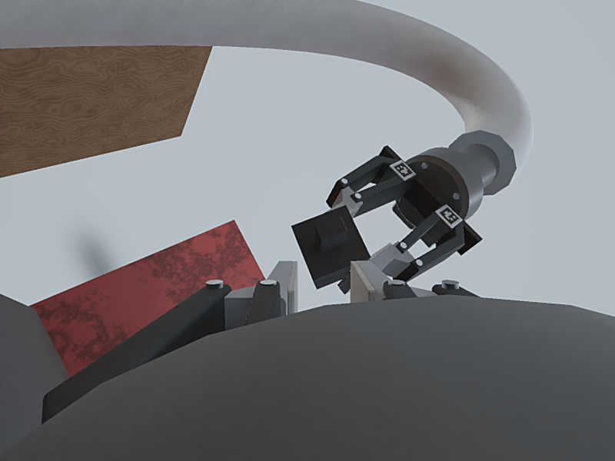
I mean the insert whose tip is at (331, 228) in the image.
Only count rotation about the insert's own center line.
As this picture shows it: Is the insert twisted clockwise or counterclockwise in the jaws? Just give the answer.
clockwise

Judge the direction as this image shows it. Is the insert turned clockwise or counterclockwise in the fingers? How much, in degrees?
clockwise, 16 deg

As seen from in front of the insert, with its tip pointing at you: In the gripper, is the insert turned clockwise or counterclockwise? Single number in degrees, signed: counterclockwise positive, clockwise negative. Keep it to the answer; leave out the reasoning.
-16

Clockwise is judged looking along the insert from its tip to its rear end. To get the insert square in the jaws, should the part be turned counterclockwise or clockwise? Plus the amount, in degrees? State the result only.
counterclockwise, 16 deg
